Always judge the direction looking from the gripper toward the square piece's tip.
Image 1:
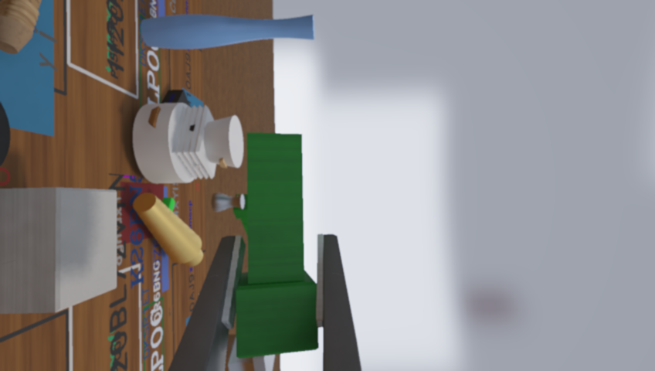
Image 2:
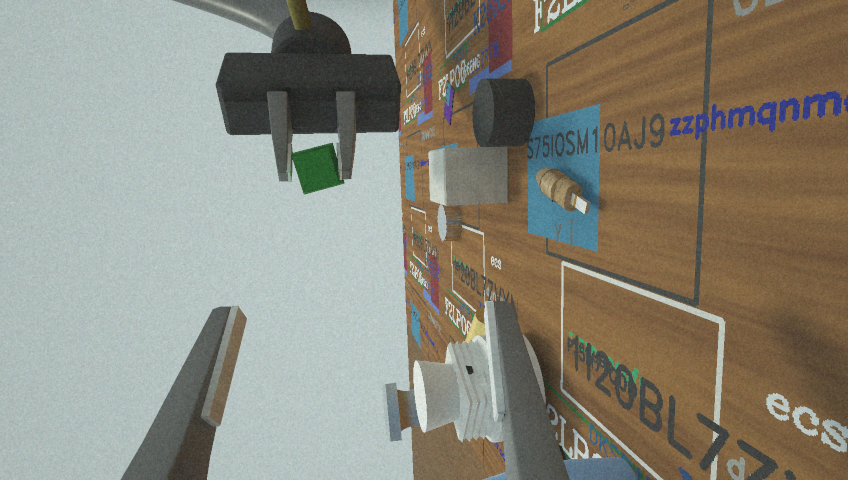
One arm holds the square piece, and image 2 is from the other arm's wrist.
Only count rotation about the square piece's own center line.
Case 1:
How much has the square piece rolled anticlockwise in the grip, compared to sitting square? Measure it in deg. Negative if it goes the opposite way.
-13
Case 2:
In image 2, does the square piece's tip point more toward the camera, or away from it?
Toward
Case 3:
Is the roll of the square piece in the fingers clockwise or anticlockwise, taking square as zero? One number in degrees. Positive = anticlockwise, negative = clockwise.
-13
